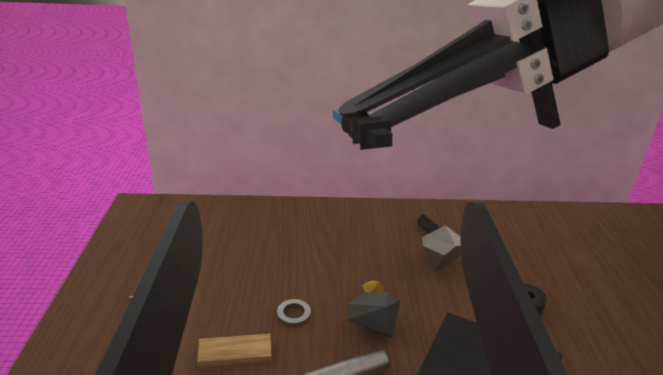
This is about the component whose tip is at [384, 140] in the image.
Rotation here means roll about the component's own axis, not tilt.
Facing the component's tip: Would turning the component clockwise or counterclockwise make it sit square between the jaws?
Counterclockwise
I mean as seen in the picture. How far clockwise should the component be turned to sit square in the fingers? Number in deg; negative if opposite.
-22
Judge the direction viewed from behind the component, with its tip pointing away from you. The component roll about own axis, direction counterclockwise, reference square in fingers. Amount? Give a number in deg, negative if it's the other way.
22
